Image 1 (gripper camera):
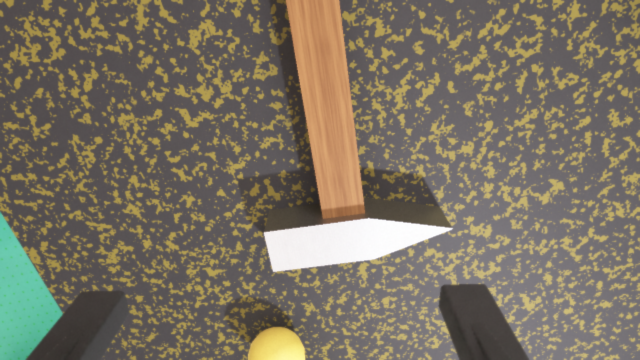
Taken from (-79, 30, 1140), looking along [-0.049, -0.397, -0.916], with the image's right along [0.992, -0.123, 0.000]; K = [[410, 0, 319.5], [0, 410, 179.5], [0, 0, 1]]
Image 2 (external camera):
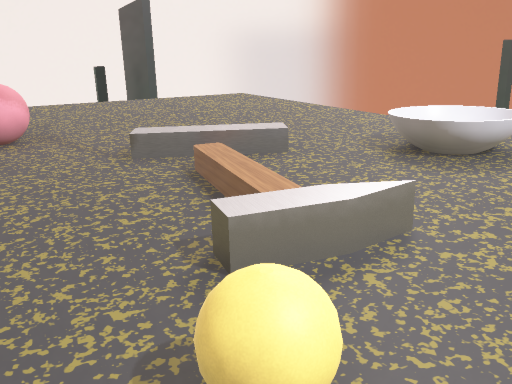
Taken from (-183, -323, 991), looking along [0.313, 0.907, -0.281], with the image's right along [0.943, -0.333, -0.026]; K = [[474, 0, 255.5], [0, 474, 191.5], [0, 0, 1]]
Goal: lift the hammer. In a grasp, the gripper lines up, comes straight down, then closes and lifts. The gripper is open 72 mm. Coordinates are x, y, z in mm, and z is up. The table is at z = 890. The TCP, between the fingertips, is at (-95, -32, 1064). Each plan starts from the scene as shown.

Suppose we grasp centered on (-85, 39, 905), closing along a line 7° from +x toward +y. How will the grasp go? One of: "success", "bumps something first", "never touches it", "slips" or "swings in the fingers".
swings in the fingers

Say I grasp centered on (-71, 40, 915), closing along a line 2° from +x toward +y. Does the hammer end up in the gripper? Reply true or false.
false
